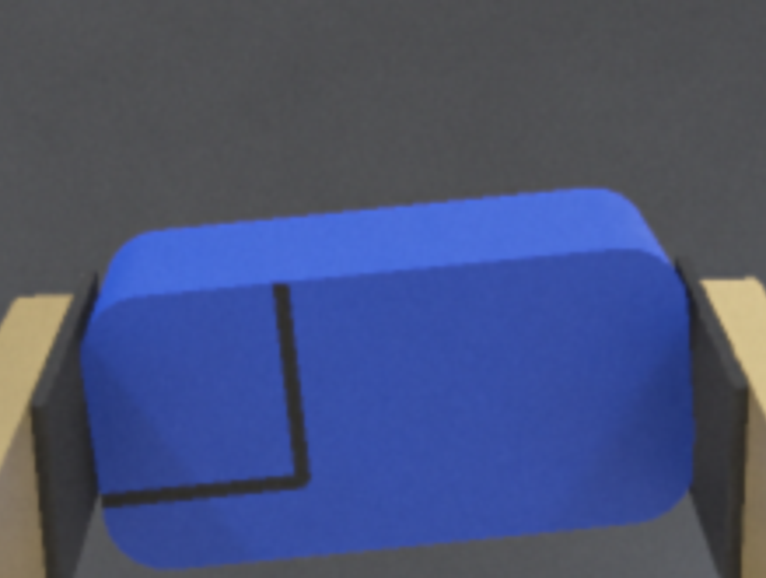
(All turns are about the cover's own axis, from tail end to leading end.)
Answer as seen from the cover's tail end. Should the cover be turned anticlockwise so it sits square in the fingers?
No
